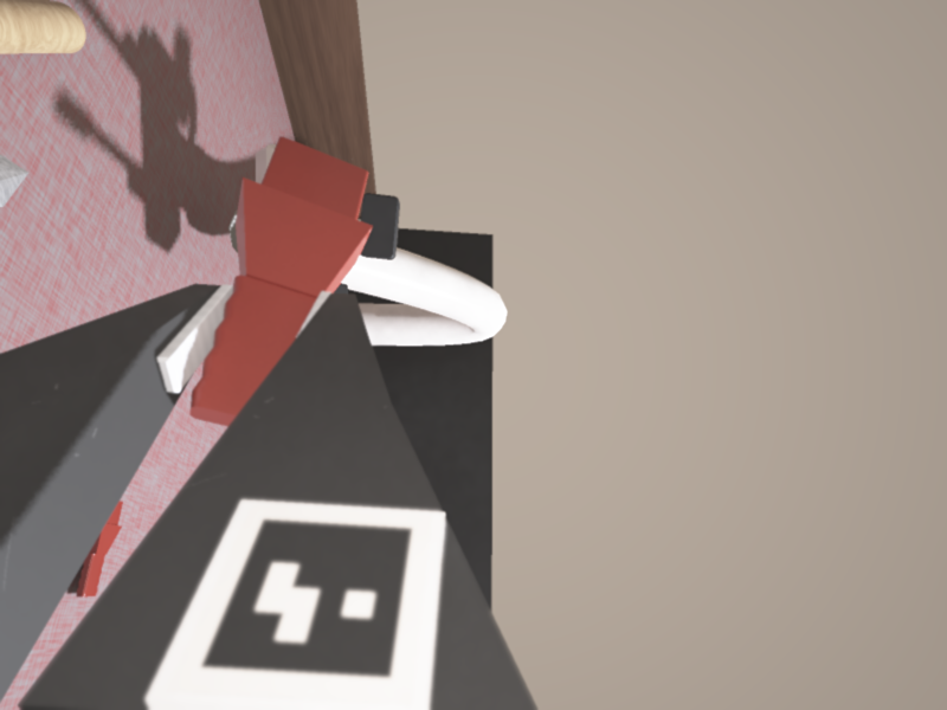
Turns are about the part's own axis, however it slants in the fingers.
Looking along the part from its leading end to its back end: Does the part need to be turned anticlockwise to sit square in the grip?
no
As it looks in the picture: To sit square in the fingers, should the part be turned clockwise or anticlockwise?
anticlockwise
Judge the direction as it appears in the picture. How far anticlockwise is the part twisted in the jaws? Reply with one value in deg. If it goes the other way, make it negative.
-23
